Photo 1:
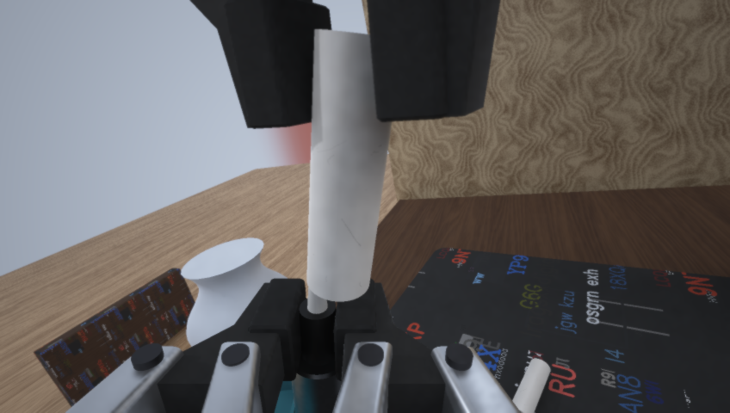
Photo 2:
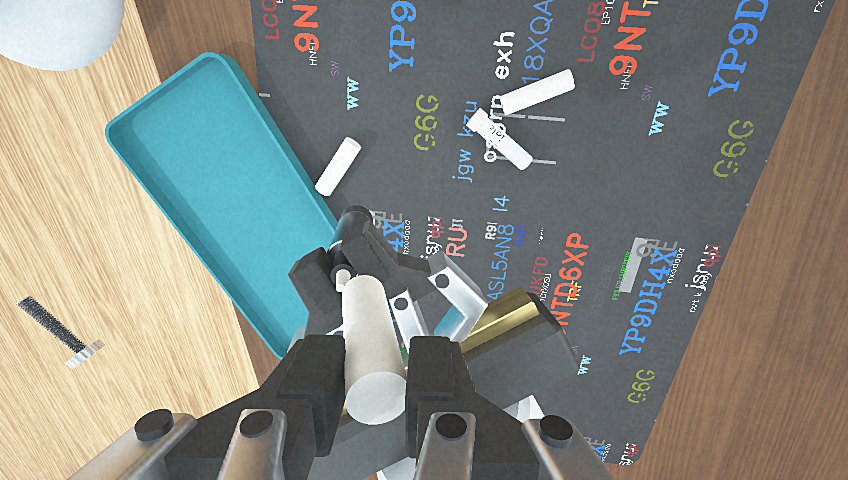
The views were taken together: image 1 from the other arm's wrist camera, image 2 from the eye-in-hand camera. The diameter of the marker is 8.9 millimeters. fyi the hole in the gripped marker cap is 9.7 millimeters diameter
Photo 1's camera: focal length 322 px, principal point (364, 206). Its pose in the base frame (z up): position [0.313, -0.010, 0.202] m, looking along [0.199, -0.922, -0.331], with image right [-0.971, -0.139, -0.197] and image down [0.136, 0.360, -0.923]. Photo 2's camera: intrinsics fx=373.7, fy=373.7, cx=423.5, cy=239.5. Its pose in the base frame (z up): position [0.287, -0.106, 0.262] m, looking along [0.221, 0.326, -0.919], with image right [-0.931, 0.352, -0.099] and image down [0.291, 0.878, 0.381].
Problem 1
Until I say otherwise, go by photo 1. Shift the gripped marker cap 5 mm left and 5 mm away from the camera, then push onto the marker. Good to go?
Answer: No. Swing the gripped marker cap's back end 5° left and 4° away from the camera, pivoting on its leading end. Then make that move, and guide it straight on.
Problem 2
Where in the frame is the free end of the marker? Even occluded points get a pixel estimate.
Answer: (315, 274)
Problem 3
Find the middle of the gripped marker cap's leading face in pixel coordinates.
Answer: (338, 280)
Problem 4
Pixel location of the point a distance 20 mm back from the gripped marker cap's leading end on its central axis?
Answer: (346, 186)
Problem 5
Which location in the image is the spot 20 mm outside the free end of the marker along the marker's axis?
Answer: (309, 184)
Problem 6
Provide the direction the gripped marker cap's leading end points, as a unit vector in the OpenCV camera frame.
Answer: [-0.10, 0.89, 0.44]
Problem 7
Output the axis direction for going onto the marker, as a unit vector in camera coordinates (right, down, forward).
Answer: [0.00, 0.92, 0.39]
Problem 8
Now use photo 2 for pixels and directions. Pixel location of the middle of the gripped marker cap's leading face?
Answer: (363, 293)
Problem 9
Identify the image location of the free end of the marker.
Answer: (340, 287)
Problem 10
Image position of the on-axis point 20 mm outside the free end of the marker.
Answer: (331, 325)
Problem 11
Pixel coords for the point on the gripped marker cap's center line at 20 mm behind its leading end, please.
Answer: (368, 331)
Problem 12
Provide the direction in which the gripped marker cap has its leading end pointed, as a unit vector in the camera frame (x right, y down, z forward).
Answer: [-0.22, -0.33, 0.92]
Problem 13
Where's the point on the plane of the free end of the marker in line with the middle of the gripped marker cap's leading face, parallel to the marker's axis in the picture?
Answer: (363, 291)
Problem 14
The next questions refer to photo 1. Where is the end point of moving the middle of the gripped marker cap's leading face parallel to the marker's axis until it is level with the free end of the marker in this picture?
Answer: (338, 287)
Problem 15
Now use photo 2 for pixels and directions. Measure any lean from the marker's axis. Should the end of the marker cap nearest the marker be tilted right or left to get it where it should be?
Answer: right
